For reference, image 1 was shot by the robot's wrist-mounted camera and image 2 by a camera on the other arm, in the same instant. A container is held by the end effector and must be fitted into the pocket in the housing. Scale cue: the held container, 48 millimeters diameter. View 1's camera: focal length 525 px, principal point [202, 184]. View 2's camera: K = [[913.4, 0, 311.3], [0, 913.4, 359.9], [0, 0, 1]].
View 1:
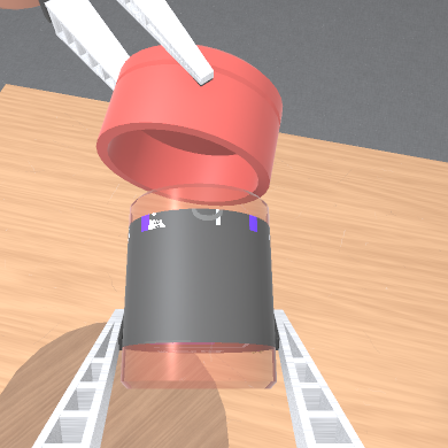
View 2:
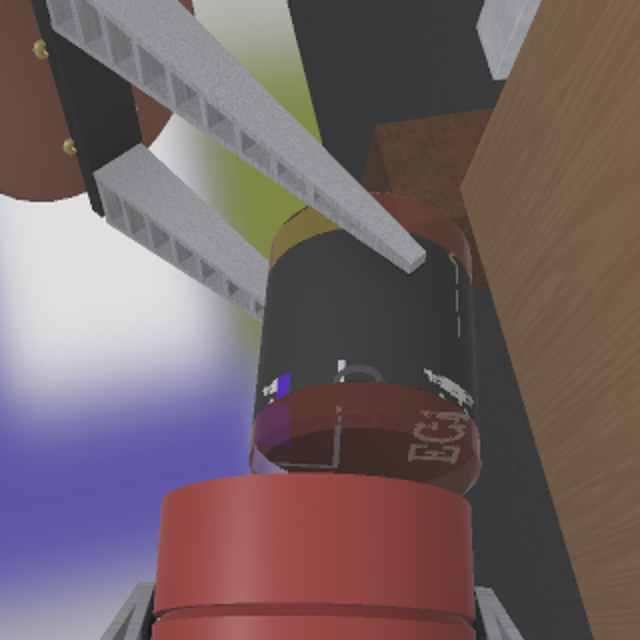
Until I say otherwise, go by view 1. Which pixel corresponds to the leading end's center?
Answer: [199, 206]

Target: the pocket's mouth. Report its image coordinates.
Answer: [182, 169]

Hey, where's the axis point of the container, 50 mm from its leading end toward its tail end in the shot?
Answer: [198, 356]

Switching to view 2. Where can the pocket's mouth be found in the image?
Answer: [315, 509]

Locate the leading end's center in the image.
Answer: [363, 478]

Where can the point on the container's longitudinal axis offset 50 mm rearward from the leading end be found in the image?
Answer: [368, 286]

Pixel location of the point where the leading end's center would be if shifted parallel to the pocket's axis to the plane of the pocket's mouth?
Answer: [363, 517]

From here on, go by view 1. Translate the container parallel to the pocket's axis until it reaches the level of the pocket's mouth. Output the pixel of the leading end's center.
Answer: [204, 185]

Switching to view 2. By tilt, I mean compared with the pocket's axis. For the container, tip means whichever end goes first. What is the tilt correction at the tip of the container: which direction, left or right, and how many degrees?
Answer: Right, 1.9°

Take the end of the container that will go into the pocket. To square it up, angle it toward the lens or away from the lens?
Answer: Away from the lens

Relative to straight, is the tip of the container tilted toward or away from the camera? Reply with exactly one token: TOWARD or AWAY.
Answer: TOWARD

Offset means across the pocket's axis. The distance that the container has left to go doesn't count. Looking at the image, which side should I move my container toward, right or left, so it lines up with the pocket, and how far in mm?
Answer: Left, 9.5 mm

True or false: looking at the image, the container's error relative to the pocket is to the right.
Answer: True

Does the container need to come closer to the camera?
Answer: Yes.

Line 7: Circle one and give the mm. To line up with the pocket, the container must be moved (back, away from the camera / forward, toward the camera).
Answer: Forward, toward the camera, 8.0 mm
